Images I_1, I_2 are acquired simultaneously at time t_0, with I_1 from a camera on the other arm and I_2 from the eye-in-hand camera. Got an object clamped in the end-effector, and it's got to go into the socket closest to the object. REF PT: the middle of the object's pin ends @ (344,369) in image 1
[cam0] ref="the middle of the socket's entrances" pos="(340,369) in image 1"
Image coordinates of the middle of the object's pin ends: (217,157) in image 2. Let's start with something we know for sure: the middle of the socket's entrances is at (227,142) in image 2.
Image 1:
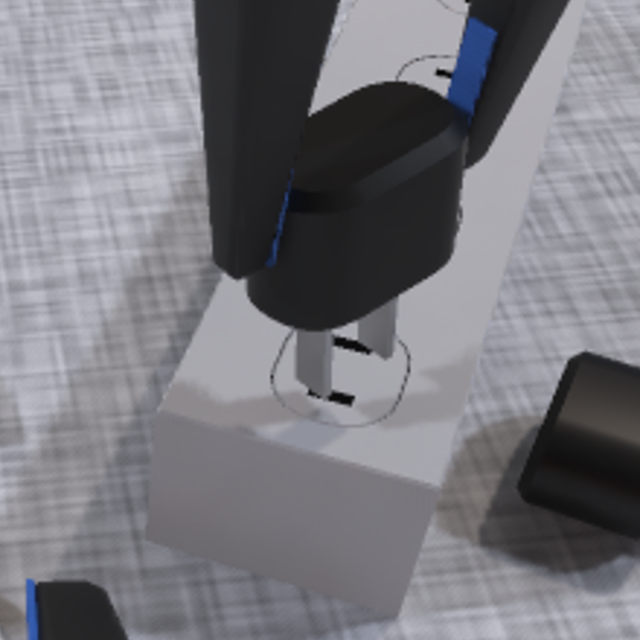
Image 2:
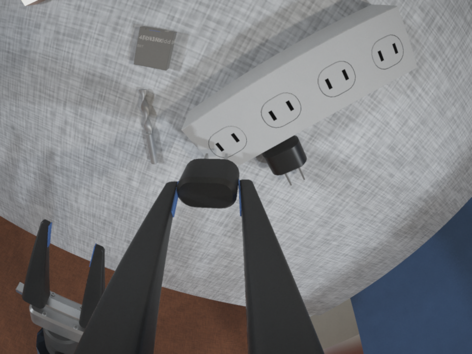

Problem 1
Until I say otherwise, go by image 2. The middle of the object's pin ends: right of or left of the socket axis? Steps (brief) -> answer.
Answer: Tip at (217,157), socket at (227,142)
Gap along the axis ≈ 8.9 mm
Pushed straight in, it lands at (217,150)
Its miss has a component of 9.0 px left
Scale that way ≈ 1.48 px/mm
Offset = 9.0 / 1.48 = 6.1 mm
Final answer: left
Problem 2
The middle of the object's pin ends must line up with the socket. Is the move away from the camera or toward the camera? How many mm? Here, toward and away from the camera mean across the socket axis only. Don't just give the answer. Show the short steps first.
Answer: Image 2: tip at (217,157), socket at (227,142)
Image 1: tip at (344,369), socket at (340,369)
Let g be the gap along the axis, d the offset away from image 2's camera, and s the offset to the right in image 2
s ≈ -6.1 mm
In image 2 it looks 10.1 mm out along the axis: 0.49 g + 0.87 d + 0.03 s = 10.1
In image 1 it looks 0.2 mm out along the axis: 0.73 g - 0.49 d + 0.48 s = 0.2
Solving: g = 8.9 mm, d = 6.8 mm
Final answer: 6.8 mm toward
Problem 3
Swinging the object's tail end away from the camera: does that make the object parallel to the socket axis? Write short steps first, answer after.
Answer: Tip at (217,157)
30 mm back along its center line: (209,182)
If it were straight, that would be at (213,186)
The difference has a component of 3.7 px toward the camera
At about 1.4 px/mm, that's 3.7 / 1.4 = 2.6 mm
Its tail end leans asin(2.6 / 30) = 5° that way, so its tip points away from the camera
Final answer: yes
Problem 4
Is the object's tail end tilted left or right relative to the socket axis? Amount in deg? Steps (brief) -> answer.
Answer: Tip at (217,157)
30 mm back along its center line: (209,182)
If it were straight, that would be at (213,186)
The difference has a component of 4.8 px left
At about 1.81 px/mm, that's 4.8 / 1.81 = 2.7 mm
Its tail end leans asin(2.7 / 30) = 5° that way, so its tip points right
Final answer: 5° left
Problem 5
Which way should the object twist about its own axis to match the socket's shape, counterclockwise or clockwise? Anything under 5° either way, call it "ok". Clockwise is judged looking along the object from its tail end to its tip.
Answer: counterclockwise
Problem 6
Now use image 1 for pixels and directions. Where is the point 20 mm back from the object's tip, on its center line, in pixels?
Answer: (349,267)
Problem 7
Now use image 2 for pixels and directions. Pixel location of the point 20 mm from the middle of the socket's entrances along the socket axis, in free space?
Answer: (226,158)
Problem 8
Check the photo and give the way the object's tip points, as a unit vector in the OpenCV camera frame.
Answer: [0.09, -0.52, 0.85]
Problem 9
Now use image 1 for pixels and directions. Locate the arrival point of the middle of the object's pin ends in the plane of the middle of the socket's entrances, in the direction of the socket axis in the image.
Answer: (334,409)
